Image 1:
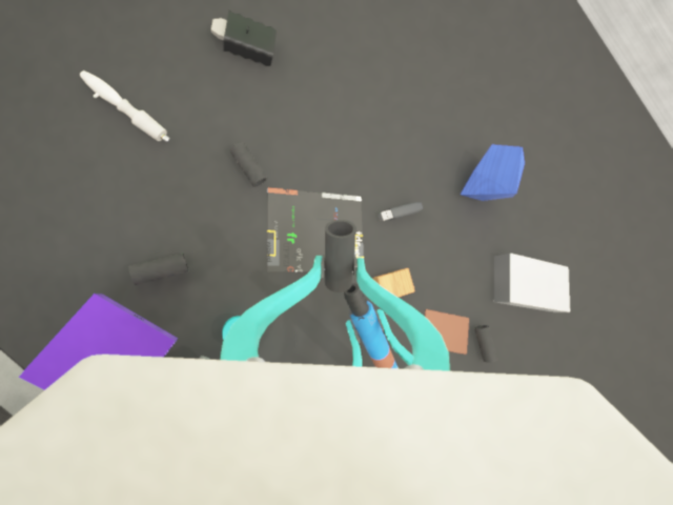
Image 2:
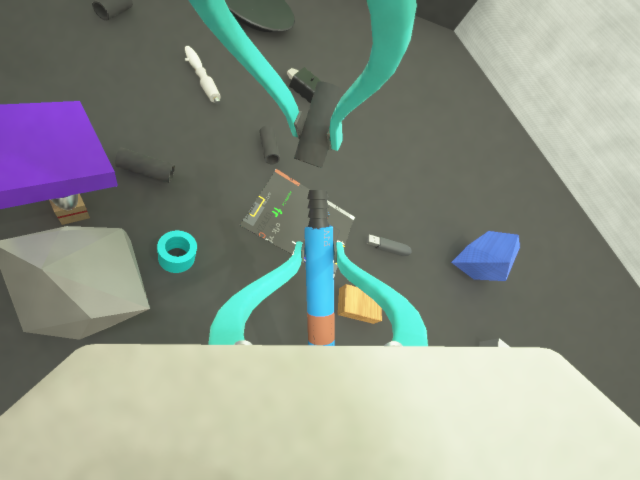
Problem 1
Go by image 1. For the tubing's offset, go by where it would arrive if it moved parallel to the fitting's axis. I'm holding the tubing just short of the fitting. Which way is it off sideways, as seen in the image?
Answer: Left.
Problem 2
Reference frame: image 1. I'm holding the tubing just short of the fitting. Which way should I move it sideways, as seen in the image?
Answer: Right.
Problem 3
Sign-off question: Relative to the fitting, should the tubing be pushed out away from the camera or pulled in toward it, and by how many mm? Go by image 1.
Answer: Out away from the camera, 4.6 mm
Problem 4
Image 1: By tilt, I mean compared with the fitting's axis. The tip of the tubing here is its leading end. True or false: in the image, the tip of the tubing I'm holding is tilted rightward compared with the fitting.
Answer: False
